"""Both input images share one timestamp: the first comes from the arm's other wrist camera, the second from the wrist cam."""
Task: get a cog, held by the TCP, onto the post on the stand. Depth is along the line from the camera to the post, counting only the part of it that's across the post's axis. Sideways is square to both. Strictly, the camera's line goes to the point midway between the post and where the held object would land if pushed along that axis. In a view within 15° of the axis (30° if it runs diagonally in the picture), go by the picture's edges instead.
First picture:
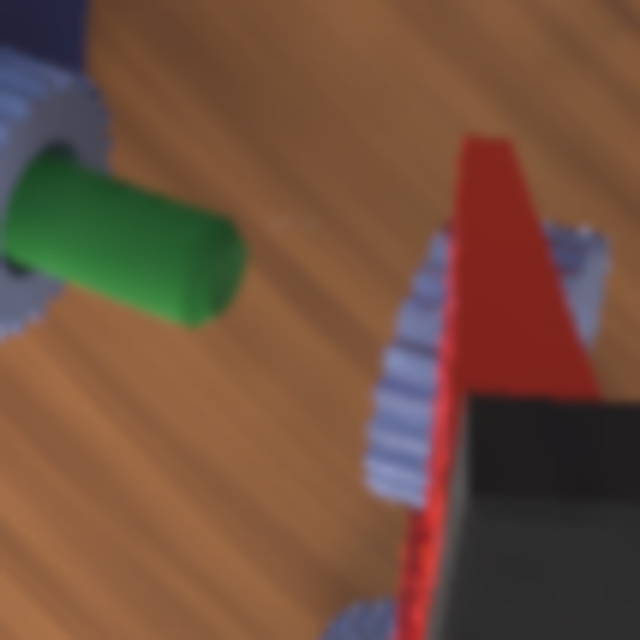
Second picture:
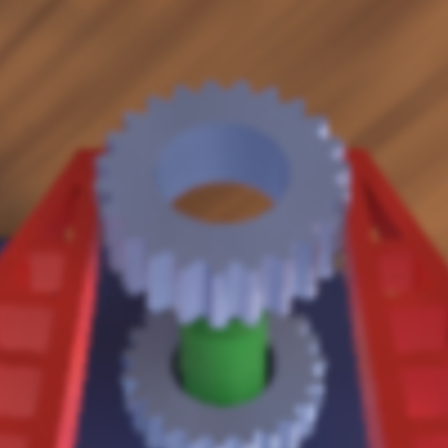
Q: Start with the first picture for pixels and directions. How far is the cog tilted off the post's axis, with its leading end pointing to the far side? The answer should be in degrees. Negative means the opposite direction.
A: 0
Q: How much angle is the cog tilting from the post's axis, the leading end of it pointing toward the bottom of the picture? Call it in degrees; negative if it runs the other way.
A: 0
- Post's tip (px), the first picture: [229, 279]
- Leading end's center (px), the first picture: [425, 348]
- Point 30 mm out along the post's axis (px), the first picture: [521, 367]
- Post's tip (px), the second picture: [223, 299]
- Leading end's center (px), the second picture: [222, 229]
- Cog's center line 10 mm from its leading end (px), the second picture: [222, 186]
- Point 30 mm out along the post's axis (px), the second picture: [222, 184]
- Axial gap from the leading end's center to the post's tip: 20.9 mm
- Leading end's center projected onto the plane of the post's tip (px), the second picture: [222, 305]
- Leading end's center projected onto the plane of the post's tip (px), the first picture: [224, 284]
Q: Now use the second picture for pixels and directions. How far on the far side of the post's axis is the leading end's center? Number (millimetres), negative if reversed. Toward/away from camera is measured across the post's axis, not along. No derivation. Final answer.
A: -1.1
